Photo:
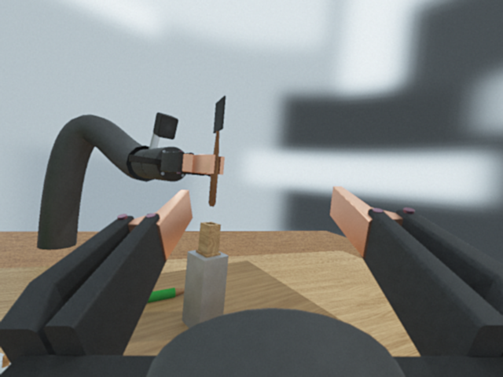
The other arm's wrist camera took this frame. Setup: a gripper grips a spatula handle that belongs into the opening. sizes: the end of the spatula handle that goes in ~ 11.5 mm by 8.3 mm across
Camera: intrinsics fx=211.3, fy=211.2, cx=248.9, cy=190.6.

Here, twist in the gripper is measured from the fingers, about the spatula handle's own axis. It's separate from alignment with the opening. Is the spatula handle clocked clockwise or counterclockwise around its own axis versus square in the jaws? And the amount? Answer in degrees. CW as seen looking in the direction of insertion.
Hard to tell from this view: probably between 49 deg clockwise and 1 deg counterclockwise. A closer look or another angle would help.
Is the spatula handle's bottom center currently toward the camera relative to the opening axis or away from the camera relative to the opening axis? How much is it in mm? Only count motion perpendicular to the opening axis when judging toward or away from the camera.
Can't tell exactly from this view: somewhere between 12 mm toward and 15 mm away. A closer look or another angle would help.
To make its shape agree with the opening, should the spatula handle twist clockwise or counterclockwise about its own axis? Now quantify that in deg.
Can't tell exactly from this view: somewhere between 22 deg clockwise and 28 deg counterclockwise. A closer look or another angle would help.
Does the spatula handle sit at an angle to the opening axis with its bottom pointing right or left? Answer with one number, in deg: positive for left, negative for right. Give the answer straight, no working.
0
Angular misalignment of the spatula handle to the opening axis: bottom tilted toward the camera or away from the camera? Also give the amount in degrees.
Toward, 1 deg
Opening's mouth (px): (210, 223)
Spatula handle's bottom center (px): (211, 206)
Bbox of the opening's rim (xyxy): [205, 222, 216, 224]
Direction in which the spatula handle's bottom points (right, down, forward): [-0.08, 1.00, 0.02]
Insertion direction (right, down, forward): [-0.09, 1.00, 0.03]
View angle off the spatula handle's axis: 84 deg
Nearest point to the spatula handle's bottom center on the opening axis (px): (212, 206)
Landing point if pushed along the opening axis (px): (210, 223)
